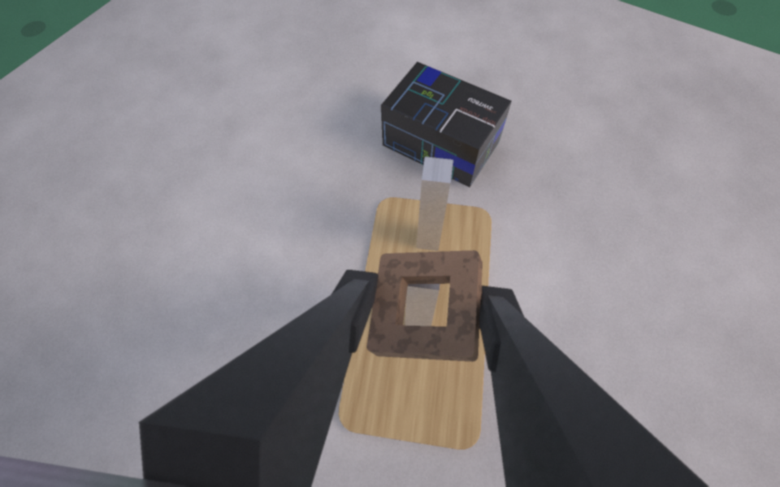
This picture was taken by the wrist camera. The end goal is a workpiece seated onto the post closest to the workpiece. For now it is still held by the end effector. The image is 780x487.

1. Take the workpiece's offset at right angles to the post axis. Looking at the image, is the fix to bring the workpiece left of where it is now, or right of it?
The fix is to bring it left.

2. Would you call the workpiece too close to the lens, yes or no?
Yes

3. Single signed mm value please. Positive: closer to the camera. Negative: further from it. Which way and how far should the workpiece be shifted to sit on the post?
-12.0

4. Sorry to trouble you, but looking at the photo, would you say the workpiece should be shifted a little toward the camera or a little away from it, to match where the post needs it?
away

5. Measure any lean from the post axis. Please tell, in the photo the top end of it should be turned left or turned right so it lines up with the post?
right
